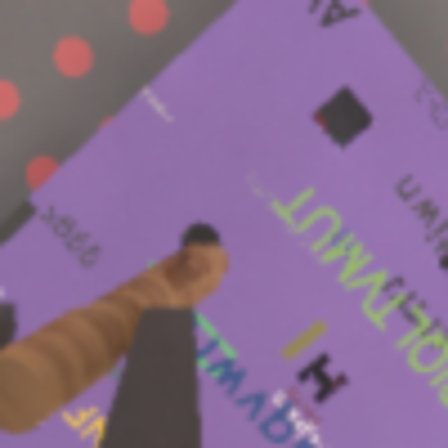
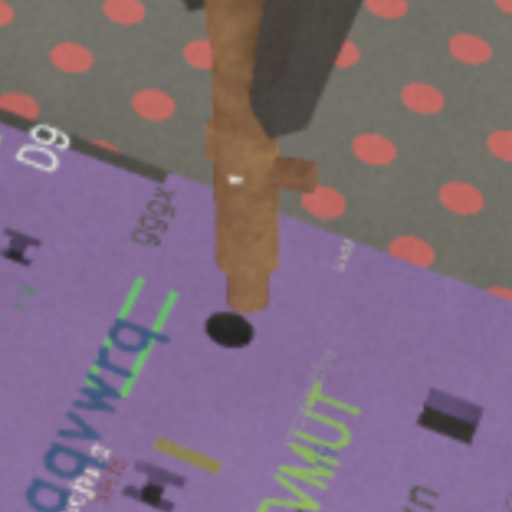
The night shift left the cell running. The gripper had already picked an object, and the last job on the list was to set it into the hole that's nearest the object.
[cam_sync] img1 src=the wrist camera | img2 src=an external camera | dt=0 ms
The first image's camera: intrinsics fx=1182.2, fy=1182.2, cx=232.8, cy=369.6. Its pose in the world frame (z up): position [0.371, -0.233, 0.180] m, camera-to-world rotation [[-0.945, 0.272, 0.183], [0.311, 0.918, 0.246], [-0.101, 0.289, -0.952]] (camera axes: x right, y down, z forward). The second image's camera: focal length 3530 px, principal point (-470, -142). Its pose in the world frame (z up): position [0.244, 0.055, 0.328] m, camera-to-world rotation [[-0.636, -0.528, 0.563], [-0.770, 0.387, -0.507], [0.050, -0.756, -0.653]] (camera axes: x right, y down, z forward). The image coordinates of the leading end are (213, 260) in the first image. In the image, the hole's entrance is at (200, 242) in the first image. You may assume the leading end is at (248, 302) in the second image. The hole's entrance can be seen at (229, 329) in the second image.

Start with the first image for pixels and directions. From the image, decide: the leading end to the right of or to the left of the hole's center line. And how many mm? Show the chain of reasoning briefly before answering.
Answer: Leading end at (213, 260), hole at (200, 242)
Gap along the axis ≈ 8.4 mm
Pushed straight in, it lands at (220, 248)
Its miss has a component of 19.4 px to the right
Scale that way ≈ 6.62 px/mm
Offset = 19.4 / 6.62 = 2.9 mm
=> 2.9 mm right
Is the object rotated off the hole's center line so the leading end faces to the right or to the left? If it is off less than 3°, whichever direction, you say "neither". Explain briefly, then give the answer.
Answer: Leading end at (213, 260)
50 mm back along its center line: (36, 377)
If it were straight, that would be at (156, 357)
The difference has a component of 125.7 px to the left
At about 9.4 px/mm, that's 125.7 / 9.4 = 13.4 mm
Its tail end leans asin(13.4 / 50) = 16° that way, so its leading end points to the right
=> Right
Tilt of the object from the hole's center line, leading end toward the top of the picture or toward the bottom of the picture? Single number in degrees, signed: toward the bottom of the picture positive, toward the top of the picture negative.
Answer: -4
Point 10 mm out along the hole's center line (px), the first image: (191, 256)
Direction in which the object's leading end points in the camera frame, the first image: [0.36, -0.33, 0.87]
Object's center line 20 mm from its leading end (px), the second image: (245, 162)
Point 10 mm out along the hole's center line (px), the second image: (244, 274)
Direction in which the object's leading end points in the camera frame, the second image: [0.11, 0.88, 0.46]
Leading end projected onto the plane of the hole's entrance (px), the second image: (235, 348)
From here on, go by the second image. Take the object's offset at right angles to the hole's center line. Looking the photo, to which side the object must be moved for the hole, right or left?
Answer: Left
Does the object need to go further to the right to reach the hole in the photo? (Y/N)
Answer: N
